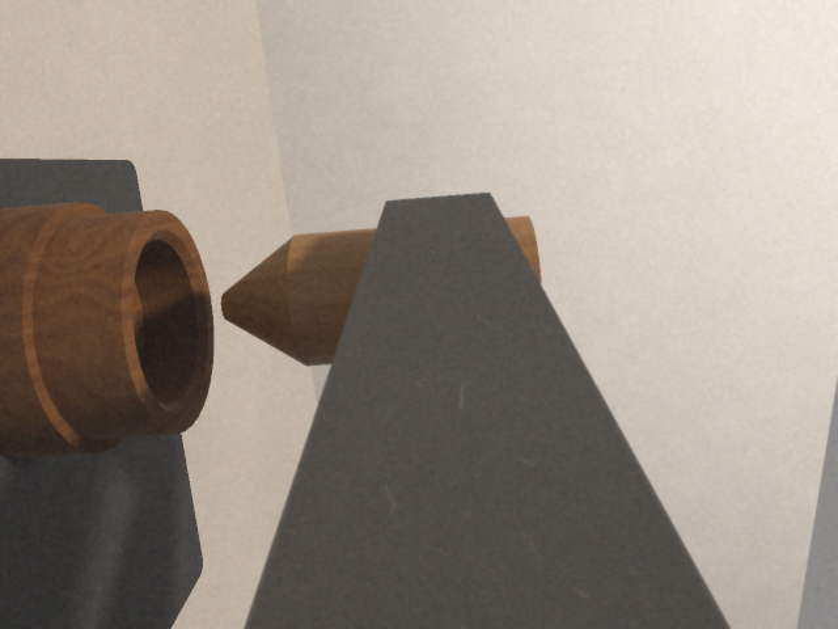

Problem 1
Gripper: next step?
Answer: It's lined up and straight, so slide it straight in.

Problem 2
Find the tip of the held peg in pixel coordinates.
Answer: (225,306)

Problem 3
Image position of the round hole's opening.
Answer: (175,321)

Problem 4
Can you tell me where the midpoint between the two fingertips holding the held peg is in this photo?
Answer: (442,268)

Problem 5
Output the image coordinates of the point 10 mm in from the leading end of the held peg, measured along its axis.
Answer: (289,301)

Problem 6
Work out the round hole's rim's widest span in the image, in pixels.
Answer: 167 px

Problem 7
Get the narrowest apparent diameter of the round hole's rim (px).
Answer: 67 px

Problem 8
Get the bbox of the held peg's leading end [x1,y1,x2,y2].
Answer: [220, 292, 230, 320]

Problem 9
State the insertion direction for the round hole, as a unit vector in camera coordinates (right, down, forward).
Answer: [-1.00, 0.07, 0.04]

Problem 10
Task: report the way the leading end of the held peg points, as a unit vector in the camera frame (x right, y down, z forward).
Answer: [-1.00, 0.07, 0.04]

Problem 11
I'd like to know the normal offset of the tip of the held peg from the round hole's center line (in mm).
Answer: 2 mm
